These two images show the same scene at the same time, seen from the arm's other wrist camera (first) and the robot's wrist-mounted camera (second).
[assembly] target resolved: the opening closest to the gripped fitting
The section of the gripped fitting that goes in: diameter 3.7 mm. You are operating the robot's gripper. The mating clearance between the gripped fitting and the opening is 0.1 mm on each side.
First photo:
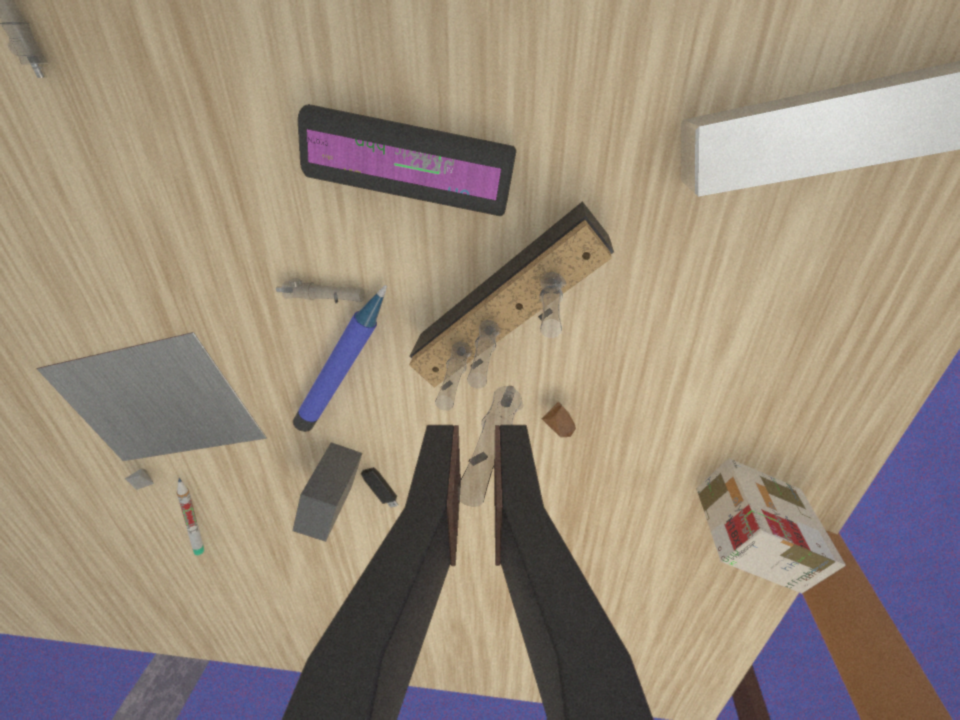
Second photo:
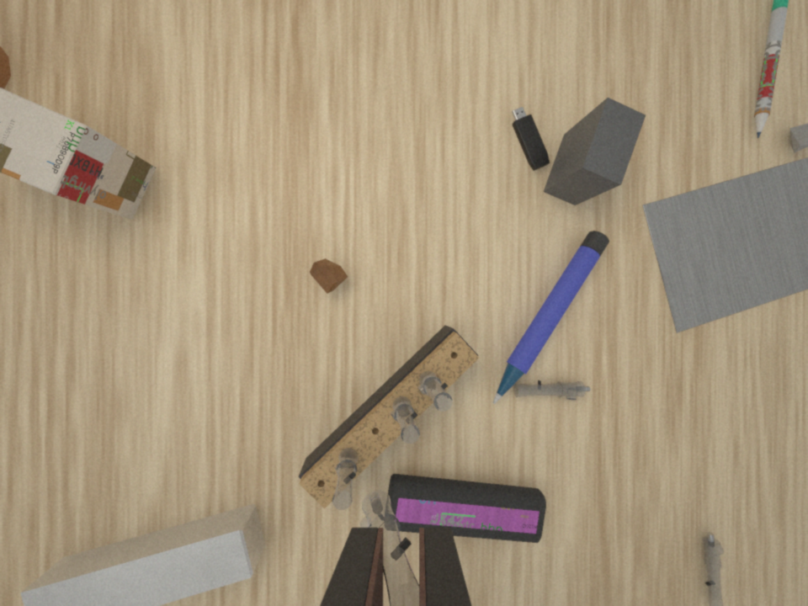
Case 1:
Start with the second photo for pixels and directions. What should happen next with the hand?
Tilt the gripped fitting's tail end 9° to the left, pivoting on its tip. Shift the gripped fitting 1 mm to the right and 1 mm toward the viewer. Then slide it straight in.
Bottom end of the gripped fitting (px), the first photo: [511, 389]
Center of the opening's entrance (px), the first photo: [519, 306]
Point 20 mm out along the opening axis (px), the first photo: [516, 326]
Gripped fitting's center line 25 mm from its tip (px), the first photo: [493, 434]
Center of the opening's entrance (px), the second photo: [375, 431]
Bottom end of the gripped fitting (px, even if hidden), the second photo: [374, 496]
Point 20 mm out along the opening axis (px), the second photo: [375, 444]
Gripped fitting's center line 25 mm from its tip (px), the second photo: [386, 537]
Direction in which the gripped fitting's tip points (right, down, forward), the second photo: [-0.27, -0.01, 0.96]
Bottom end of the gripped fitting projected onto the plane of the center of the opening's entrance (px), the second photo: [373, 432]
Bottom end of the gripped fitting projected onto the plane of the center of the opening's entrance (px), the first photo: [521, 305]
